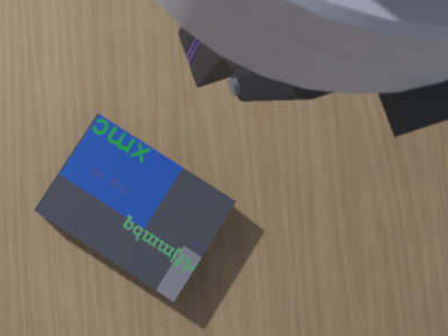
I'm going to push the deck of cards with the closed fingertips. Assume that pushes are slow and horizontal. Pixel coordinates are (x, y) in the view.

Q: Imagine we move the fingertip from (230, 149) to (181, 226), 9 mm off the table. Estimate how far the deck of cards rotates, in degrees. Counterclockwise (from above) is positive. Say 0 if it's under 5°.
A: -35
